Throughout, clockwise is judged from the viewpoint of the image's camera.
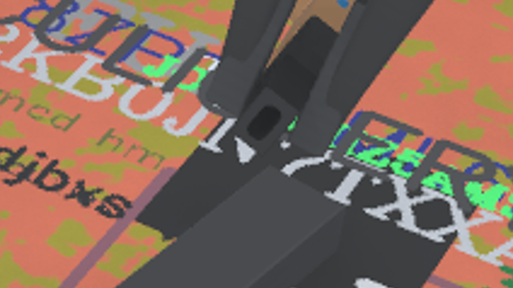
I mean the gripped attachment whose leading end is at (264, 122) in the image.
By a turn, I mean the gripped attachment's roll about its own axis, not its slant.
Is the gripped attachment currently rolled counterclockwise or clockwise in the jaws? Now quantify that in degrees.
clockwise, 13°
